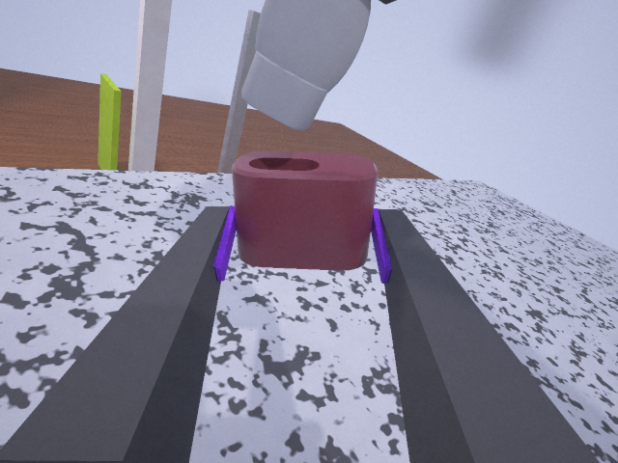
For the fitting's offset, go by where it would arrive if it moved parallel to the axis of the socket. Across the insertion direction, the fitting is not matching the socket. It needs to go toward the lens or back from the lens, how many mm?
Back from the lens, 2 mm.
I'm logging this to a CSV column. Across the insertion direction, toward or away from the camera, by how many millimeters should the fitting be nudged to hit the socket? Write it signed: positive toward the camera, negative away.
-2
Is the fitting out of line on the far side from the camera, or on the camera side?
On the camera side, 2 mm.
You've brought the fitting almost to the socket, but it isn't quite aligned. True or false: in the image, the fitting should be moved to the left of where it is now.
False
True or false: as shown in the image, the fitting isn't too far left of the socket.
False
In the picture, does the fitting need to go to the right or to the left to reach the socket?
It needs to go to the right.
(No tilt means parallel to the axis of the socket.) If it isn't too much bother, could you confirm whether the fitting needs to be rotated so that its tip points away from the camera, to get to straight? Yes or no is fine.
No
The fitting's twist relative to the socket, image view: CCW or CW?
CW
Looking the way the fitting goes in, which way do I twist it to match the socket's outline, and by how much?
Counterclockwise, 4°
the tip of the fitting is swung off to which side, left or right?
left
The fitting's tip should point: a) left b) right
b
